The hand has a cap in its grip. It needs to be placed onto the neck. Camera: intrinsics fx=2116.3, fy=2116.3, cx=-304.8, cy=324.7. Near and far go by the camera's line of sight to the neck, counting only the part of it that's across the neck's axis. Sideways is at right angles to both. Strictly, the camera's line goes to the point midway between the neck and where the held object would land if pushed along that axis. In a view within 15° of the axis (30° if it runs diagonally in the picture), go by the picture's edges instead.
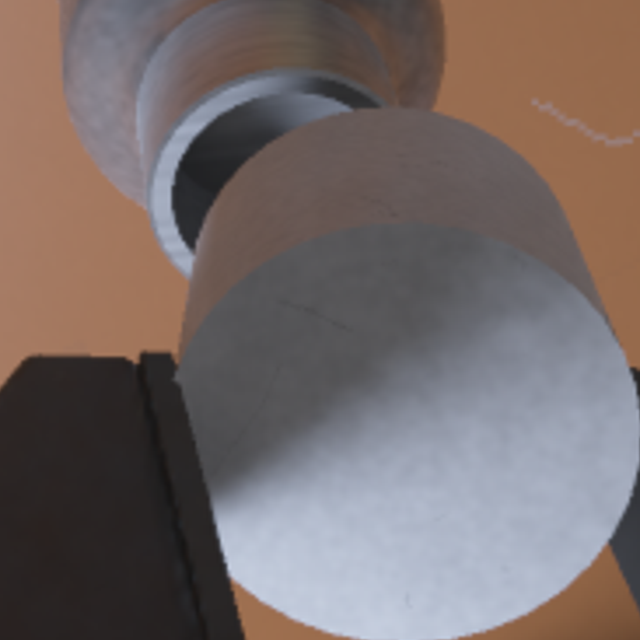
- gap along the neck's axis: 11.9 mm
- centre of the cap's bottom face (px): (380, 286)
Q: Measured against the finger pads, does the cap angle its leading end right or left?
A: right
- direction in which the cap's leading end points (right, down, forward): [0.26, -0.32, 0.91]
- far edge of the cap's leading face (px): (423, 454)
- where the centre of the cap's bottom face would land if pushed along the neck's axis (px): (353, 200)
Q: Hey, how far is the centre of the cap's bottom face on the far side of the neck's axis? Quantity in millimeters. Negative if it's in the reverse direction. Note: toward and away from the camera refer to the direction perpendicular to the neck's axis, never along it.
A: 1.8
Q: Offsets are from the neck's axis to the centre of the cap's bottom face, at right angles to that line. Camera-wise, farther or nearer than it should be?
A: Farther
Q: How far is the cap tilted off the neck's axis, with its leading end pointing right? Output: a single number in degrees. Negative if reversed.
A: 4
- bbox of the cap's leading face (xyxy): [191, 106, 578, 457]
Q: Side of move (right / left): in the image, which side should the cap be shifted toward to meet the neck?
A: Left
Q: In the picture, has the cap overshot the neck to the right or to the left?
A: It has overshot to the right.
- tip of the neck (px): (282, 193)
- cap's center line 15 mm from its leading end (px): (389, 370)
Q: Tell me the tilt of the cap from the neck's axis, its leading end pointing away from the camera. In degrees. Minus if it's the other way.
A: 13
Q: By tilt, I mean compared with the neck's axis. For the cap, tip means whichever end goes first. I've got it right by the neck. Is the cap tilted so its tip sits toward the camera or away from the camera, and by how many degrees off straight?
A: Tip away from the camera, 13°
